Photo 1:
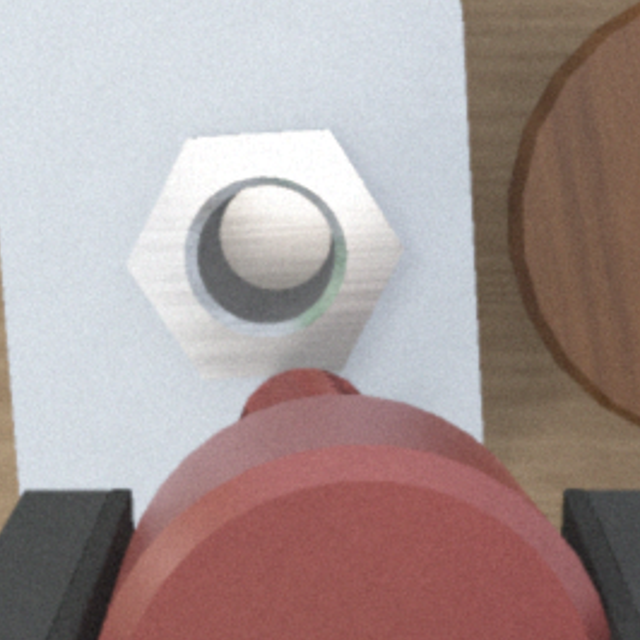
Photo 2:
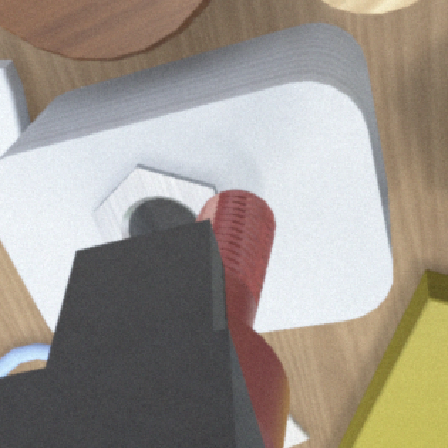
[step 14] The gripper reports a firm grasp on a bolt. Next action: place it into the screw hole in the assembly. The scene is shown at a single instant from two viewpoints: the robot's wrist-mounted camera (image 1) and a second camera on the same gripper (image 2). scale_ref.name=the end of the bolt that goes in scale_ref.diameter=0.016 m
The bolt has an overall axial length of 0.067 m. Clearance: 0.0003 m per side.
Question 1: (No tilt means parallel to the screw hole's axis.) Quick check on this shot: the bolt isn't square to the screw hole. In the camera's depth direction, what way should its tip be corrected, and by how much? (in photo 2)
Toward the camera, 2.5°
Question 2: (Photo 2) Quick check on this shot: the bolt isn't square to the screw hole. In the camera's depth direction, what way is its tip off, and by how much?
Away from the camera, 2.5°
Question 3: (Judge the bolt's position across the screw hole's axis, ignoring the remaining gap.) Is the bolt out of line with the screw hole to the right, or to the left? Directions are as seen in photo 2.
right
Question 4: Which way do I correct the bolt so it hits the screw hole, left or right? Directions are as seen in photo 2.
left
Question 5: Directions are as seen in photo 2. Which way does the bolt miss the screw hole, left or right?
right
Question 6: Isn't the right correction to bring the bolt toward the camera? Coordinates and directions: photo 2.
No
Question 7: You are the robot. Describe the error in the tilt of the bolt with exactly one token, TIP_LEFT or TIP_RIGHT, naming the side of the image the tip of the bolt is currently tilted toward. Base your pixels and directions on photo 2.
TIP_RIGHT
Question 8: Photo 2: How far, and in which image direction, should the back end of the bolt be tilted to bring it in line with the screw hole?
1.8° to the right
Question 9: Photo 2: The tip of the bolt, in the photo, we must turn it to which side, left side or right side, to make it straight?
left
